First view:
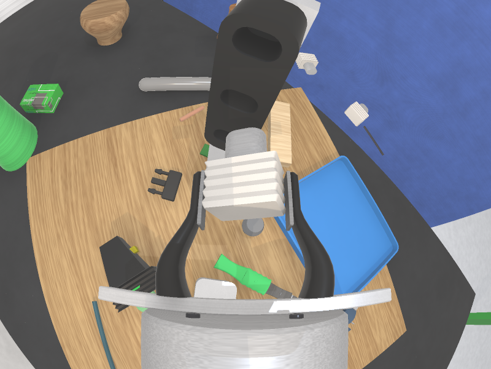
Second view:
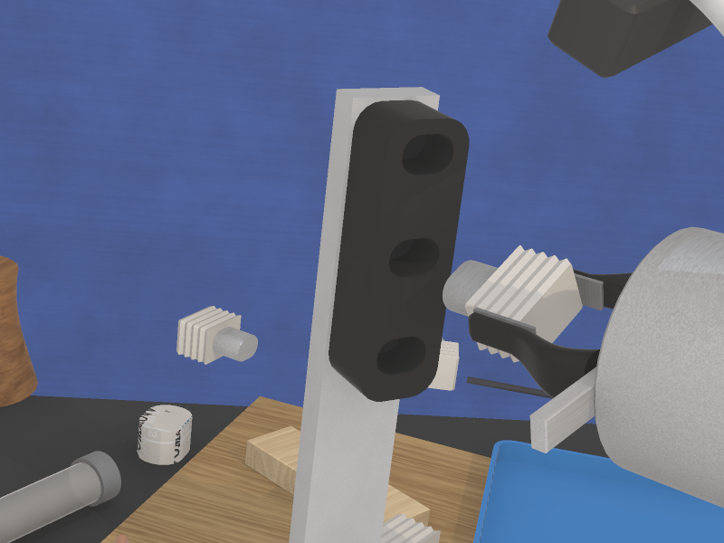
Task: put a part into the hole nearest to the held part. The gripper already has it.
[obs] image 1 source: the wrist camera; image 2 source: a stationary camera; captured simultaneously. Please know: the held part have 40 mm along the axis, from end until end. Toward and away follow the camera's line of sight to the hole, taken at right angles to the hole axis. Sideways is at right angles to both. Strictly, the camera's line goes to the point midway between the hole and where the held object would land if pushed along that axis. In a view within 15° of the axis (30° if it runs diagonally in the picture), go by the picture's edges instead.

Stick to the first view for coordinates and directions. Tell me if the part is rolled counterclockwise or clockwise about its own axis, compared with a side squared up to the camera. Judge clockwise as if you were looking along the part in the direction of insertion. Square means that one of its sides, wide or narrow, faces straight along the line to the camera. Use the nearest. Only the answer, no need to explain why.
Counterclockwise
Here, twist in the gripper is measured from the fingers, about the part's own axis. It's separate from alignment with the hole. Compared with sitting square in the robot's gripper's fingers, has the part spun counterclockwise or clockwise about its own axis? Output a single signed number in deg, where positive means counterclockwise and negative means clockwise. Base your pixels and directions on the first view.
17
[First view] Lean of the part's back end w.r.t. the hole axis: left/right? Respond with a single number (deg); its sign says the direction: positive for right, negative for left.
17
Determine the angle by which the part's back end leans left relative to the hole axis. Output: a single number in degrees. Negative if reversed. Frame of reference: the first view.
-17
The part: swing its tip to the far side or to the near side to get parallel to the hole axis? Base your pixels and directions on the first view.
Near side
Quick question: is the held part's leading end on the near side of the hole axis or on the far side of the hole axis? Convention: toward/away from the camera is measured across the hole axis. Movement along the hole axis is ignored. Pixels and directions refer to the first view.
Far side
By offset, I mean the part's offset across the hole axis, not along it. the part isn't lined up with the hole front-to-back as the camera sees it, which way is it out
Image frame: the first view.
back, away from the camera
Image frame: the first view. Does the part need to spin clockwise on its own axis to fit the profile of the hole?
Yes
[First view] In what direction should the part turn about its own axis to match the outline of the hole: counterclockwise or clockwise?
Clockwise
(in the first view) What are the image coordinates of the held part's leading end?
(246, 136)
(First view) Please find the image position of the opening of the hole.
(238, 101)
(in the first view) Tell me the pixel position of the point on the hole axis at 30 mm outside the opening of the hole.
(217, 147)
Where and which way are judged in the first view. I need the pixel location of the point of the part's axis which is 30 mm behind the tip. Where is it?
(245, 191)
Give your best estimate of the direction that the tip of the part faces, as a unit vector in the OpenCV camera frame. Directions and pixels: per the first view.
[0.01, -0.91, 0.41]
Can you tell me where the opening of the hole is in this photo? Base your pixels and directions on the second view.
(414, 258)
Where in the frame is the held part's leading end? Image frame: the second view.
(460, 284)
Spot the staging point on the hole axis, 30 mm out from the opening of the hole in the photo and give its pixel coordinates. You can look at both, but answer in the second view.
(460, 288)
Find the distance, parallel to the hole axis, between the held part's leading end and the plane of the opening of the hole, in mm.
15 mm
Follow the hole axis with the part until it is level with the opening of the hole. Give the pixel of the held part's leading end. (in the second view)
(436, 269)
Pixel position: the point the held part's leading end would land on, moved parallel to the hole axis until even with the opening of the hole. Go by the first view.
(254, 114)
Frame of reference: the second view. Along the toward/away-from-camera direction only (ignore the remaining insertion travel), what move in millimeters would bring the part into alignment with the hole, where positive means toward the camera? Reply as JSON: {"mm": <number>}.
{"mm": 11}
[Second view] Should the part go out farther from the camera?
No
